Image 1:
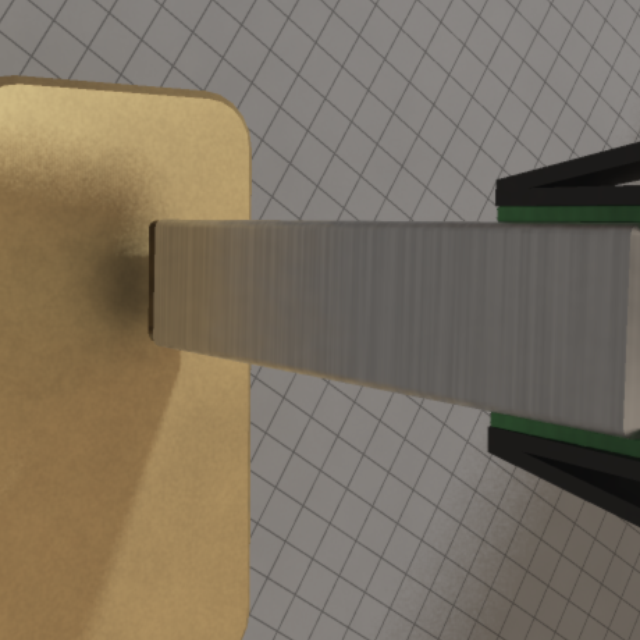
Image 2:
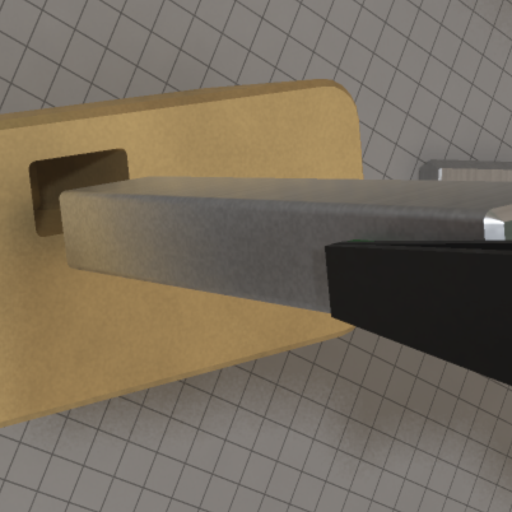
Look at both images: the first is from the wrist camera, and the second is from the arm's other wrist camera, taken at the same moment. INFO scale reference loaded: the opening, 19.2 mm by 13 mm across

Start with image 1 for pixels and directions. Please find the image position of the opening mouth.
x=184, y=280
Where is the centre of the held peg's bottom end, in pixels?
x=186, y=282
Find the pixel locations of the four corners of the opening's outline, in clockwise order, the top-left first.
x=148, y=220, x=218, y=221, x=218, y=339, x=148, y=342
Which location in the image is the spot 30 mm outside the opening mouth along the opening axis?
x=295, y=284
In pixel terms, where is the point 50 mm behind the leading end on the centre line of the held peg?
x=416, y=304
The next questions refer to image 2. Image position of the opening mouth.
x=82, y=191
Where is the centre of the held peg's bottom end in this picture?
x=109, y=221
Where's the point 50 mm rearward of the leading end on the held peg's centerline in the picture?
x=318, y=239
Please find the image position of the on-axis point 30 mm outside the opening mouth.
x=178, y=200
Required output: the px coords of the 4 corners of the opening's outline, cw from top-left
x=27, y=162, x=126, y=147, x=134, y=220, x=36, y=238
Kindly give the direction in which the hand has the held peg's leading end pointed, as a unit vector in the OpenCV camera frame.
[-0.48, -0.05, 0.88]
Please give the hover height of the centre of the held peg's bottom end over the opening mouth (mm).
8.5 mm
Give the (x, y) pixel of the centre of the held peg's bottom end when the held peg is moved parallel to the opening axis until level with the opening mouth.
x=85, y=218
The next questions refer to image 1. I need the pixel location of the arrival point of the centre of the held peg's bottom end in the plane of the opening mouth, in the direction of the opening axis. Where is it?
x=159, y=281
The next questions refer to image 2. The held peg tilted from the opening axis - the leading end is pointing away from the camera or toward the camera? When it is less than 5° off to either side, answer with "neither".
neither
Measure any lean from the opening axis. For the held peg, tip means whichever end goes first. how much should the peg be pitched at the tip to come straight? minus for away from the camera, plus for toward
-1.6°
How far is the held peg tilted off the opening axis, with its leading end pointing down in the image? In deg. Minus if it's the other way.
1.3
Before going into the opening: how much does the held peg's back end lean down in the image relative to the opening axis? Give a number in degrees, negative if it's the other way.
-1.3
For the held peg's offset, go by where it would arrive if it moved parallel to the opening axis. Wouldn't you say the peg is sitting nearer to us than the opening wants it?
No
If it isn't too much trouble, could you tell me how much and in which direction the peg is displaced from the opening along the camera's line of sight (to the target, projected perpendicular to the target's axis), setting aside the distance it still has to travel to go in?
1.2 mm away from the camera
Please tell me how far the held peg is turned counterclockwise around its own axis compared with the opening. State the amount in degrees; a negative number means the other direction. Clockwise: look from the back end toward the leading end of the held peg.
0.0
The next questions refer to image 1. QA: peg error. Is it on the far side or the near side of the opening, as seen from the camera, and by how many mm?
Near side, 4.6 mm
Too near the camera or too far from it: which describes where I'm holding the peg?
Too near the camera.
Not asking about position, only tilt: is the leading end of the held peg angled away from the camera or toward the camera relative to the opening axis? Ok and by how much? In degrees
Toward, 0.9°
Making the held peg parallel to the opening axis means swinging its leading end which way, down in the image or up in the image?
Down
